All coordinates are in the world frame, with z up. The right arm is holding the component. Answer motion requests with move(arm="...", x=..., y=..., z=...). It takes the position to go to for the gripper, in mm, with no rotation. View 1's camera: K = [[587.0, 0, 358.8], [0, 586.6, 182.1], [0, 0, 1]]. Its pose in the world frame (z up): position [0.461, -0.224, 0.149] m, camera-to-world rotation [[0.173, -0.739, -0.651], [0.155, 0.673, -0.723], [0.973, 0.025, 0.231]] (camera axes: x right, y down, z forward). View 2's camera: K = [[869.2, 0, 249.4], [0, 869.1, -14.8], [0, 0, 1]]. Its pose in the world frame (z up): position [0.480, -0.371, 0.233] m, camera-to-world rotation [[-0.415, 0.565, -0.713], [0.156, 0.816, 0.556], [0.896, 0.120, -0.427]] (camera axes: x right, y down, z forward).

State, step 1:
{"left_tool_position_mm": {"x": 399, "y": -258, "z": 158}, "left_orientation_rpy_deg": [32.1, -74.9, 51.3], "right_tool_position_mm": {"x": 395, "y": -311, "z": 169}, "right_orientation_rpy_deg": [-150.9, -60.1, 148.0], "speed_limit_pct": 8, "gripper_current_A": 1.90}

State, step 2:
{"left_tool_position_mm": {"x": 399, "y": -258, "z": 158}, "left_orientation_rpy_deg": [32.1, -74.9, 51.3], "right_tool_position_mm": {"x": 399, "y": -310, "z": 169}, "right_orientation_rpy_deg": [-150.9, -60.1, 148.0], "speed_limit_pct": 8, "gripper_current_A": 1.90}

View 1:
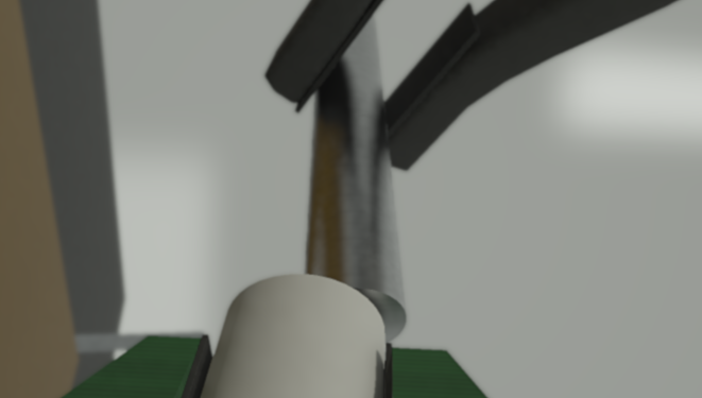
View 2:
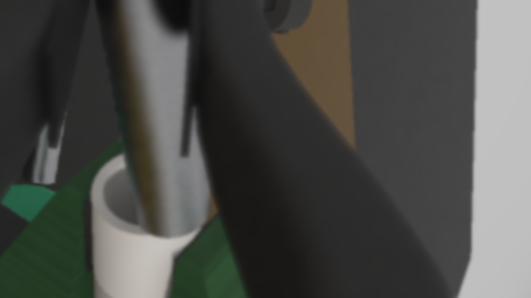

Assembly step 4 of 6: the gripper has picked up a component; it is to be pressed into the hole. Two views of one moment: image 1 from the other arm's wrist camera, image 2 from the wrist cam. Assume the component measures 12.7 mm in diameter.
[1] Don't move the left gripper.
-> move(arm="left", x=399, y=-258, z=158)
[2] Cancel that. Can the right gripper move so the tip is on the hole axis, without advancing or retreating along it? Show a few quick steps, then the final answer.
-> Now at {"x": 399, "y": -310, "z": 169}
Move by {"x": -2, "y": -1, "z": -5}
x: 399 - 2 = 397
y: -310 - 1 = -311
z: 169 - 5 = 164
So: move(arm="right", x=397, y=-311, z=164)
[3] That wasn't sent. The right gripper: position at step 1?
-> {"x": 395, "y": -311, "z": 169}
